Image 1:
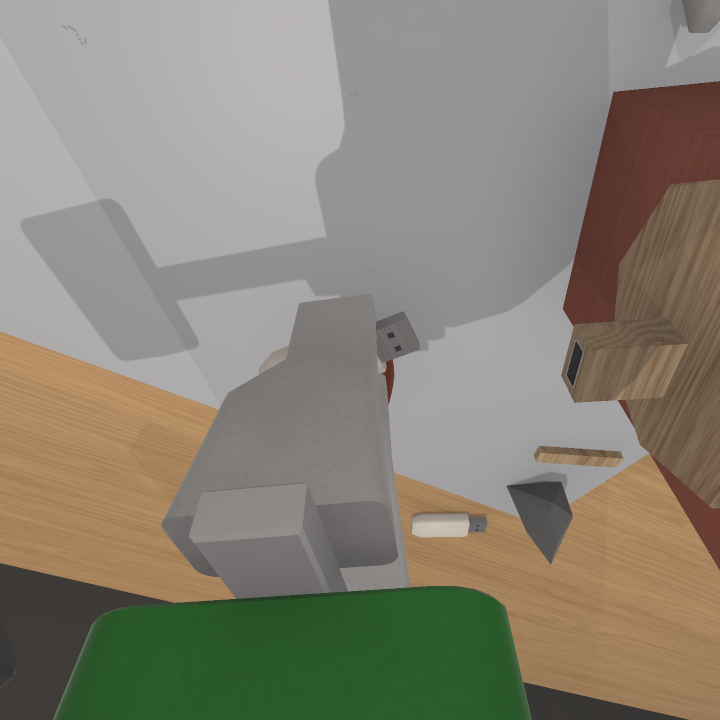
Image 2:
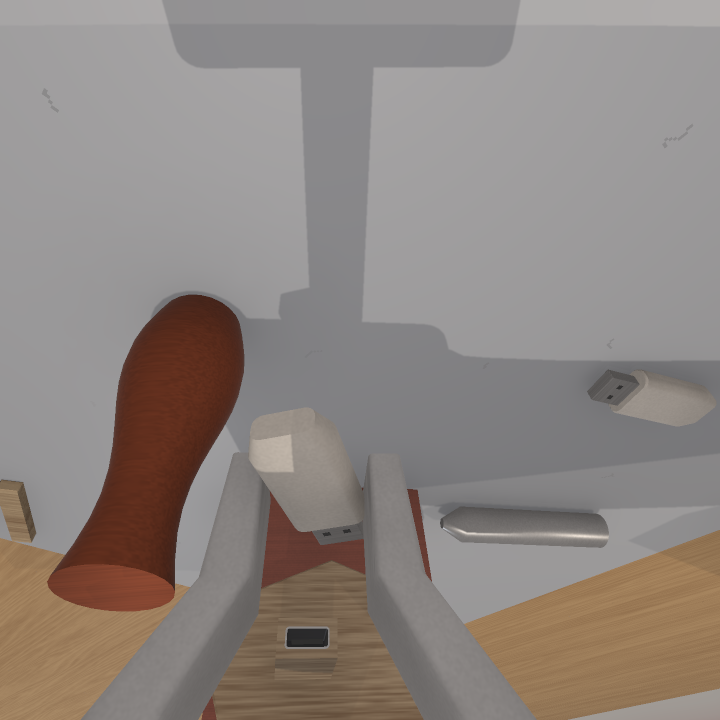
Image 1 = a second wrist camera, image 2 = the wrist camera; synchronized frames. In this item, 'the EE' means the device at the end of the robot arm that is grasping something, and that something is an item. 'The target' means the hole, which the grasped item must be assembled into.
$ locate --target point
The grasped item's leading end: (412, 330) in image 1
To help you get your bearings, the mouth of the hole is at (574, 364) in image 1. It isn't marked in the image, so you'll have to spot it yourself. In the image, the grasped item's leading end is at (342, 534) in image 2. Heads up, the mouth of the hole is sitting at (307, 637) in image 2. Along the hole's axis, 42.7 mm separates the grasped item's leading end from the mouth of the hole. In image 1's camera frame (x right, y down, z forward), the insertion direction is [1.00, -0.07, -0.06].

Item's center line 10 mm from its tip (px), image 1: (380, 342)
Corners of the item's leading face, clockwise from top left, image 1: (403, 310), (419, 340), (420, 349), (405, 319)
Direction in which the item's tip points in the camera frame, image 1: [0.90, -0.33, -0.28]
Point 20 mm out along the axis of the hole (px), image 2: (311, 613)
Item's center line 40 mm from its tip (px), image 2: (295, 447)
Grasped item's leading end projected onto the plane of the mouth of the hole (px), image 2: (327, 596)
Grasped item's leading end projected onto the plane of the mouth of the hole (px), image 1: (564, 319)
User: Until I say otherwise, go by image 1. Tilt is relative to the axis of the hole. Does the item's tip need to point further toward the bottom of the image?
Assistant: Yes
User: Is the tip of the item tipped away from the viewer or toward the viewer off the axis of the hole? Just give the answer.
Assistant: Toward
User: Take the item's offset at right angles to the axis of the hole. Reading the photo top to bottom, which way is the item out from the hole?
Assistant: Toward the top
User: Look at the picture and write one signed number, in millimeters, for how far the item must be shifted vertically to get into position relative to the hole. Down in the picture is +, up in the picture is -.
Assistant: +12.5 mm
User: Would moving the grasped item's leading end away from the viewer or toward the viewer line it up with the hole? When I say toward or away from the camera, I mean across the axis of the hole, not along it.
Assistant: Toward
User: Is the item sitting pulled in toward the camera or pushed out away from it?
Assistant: Pushed out away from the camera, 5.3 mm.
